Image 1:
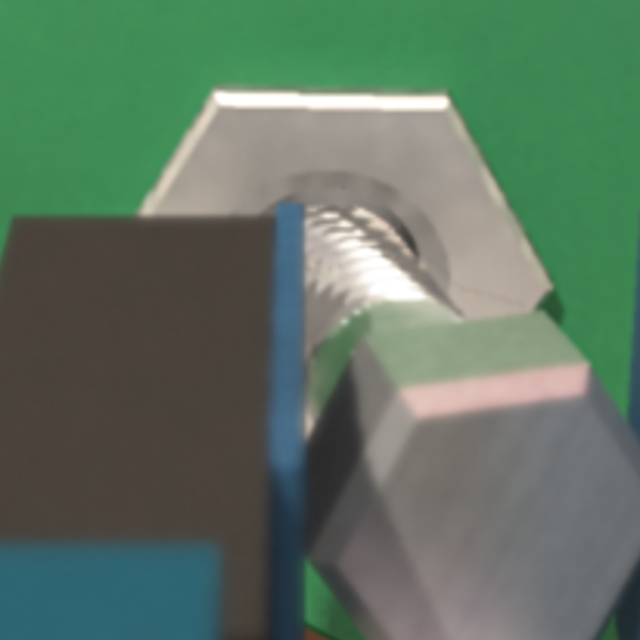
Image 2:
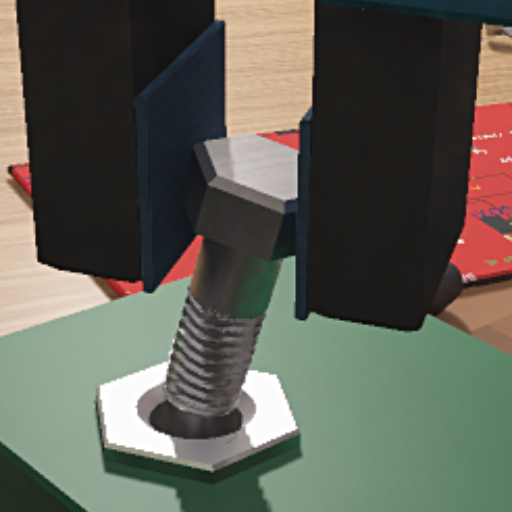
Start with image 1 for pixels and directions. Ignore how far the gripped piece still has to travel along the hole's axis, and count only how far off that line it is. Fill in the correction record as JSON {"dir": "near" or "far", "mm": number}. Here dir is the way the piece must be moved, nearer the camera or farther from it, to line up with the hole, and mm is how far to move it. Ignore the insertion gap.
{"dir": "far", "mm": 1}

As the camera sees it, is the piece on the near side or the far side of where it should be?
the near side

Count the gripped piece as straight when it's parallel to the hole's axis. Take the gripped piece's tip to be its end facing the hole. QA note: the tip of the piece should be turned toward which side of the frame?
Right

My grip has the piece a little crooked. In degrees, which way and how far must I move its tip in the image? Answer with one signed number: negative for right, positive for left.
-13.6°

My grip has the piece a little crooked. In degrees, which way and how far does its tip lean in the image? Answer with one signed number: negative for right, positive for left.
13.6°
